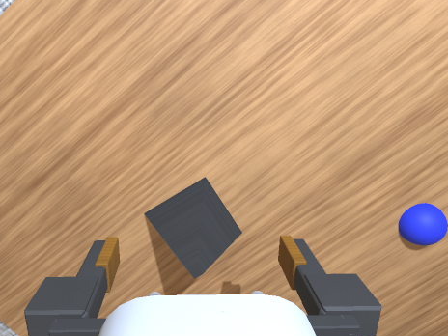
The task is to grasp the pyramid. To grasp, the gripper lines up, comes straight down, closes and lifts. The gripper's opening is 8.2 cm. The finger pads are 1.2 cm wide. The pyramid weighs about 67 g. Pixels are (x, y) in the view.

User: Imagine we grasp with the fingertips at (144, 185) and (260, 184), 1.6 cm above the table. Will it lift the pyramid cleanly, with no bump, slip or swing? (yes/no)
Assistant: no
